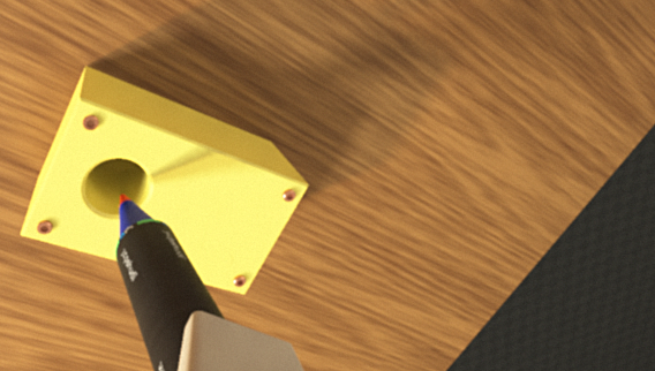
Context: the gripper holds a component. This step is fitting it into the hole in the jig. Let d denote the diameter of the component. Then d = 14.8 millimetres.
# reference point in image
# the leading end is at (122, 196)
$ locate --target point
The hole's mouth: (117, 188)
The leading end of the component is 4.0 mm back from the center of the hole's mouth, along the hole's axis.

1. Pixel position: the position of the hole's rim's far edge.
(119, 216)

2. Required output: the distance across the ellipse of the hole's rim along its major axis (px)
66

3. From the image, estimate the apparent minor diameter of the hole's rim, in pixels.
57

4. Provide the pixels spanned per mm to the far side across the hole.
2.9

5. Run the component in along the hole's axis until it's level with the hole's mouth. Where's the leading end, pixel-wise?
(122, 189)

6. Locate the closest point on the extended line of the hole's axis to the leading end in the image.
(118, 195)

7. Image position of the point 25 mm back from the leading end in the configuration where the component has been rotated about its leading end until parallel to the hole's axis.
(125, 248)

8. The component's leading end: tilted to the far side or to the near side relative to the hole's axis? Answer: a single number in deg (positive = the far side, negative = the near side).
2

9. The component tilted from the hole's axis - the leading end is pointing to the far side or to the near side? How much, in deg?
2 deg to the far side

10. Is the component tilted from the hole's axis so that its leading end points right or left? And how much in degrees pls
10 deg left

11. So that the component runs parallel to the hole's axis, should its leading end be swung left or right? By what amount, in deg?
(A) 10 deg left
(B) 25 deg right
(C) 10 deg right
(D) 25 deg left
C

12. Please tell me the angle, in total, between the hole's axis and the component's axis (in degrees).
10
